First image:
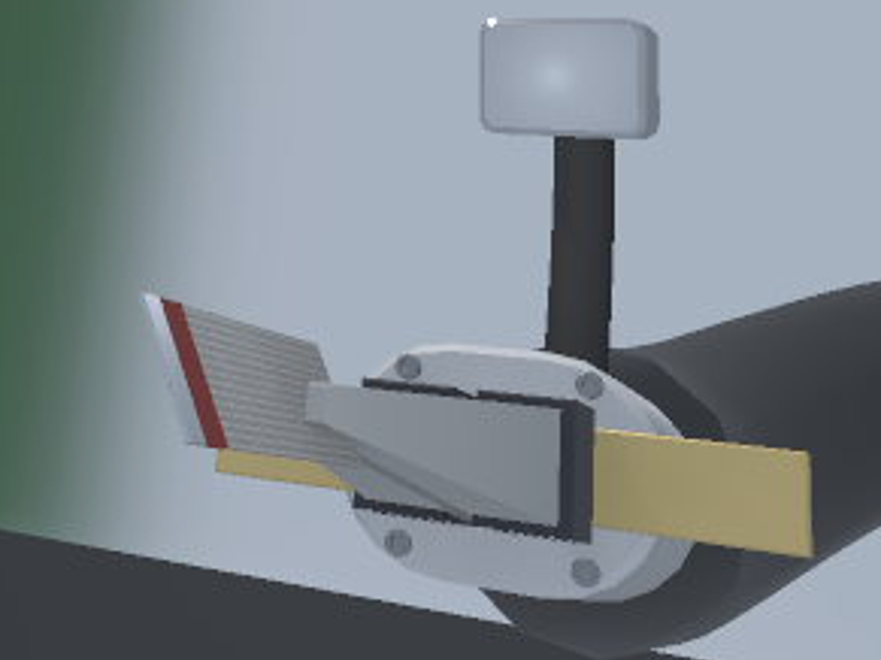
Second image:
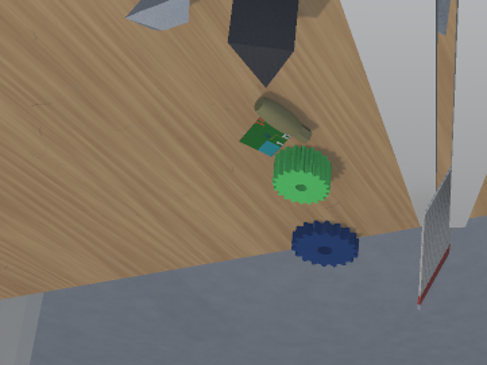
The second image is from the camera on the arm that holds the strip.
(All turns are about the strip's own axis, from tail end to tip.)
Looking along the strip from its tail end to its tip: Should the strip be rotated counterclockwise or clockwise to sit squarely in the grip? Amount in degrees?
counterclockwise, 26.1 degrees

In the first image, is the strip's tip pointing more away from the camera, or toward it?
toward

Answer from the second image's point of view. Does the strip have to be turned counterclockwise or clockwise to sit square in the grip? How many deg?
counterclockwise, 26.1 degrees

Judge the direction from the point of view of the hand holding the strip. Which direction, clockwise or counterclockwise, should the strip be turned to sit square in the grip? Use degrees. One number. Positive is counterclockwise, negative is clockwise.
26.1
